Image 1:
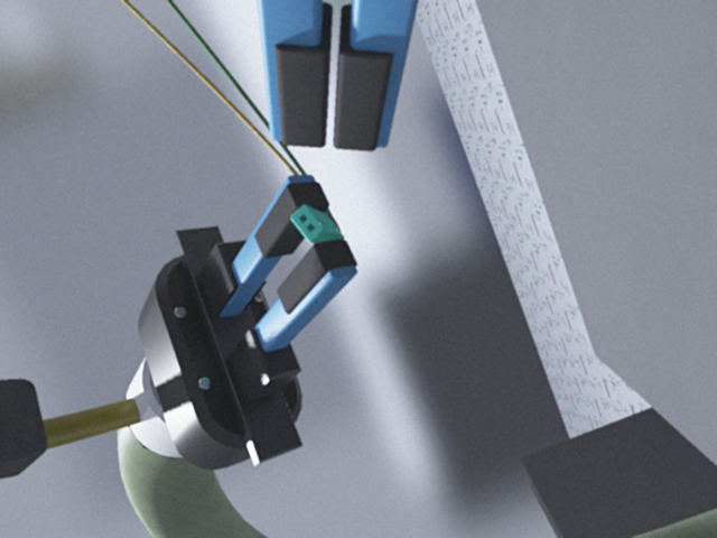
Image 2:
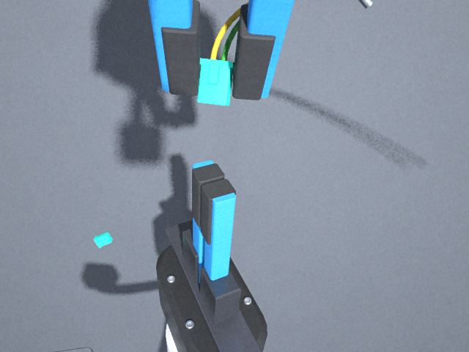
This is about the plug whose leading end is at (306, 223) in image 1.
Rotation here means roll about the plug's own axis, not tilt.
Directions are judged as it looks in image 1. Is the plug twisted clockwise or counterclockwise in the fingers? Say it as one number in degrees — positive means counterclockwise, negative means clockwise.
13
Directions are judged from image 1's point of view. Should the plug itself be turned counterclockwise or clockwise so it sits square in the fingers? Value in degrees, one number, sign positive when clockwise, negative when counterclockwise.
13
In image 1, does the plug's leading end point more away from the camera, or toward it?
Toward
